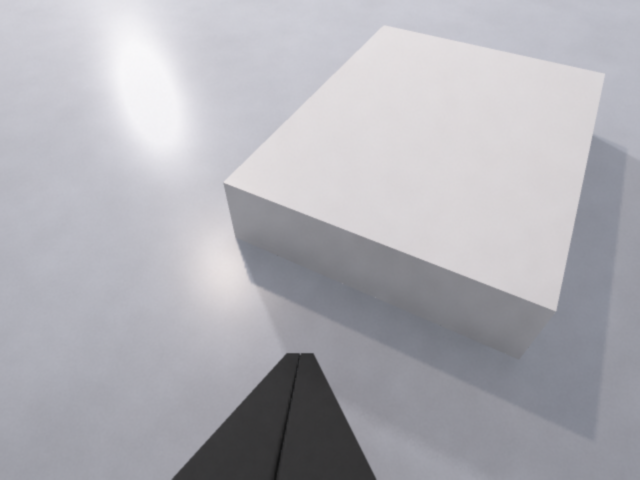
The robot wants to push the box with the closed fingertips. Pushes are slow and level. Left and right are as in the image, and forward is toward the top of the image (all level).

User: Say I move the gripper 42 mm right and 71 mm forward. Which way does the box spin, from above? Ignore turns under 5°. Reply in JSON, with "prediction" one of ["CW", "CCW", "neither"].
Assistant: {"prediction": "neither"}

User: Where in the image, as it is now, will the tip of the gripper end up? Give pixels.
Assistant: (416, 198)

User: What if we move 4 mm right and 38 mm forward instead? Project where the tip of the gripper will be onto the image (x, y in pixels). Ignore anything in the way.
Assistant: (315, 266)
